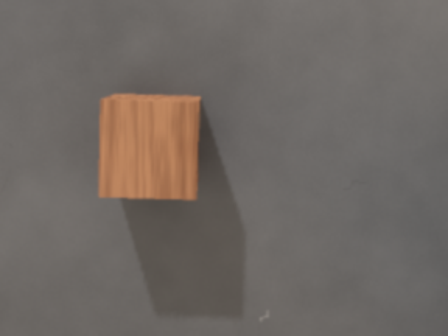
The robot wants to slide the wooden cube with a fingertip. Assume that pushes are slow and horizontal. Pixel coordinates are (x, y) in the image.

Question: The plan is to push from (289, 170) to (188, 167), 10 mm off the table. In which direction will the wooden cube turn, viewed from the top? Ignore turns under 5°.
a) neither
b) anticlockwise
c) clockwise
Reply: c
